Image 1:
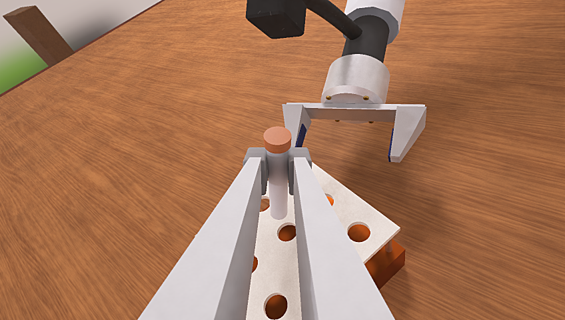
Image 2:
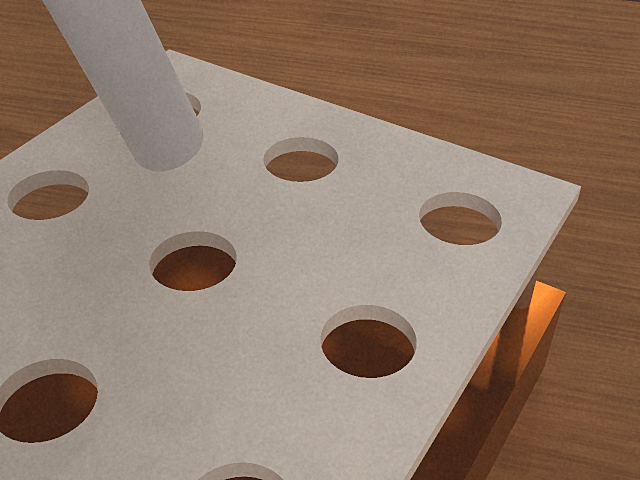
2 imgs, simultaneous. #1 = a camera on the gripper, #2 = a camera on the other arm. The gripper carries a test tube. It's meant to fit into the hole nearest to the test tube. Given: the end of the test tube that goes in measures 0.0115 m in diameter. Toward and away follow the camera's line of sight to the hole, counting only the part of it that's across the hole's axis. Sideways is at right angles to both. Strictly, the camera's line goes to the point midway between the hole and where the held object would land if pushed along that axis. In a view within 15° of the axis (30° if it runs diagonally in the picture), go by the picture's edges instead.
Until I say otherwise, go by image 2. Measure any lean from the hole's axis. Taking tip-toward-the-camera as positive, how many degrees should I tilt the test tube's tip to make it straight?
2 degrees

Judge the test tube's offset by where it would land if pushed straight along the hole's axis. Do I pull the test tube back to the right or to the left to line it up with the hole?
right

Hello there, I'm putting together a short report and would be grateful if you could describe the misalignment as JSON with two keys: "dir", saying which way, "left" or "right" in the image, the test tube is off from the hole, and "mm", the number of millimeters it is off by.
{"dir": "left", "mm": 0.9}

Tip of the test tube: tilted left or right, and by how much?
Right by 16°

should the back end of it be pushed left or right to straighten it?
right
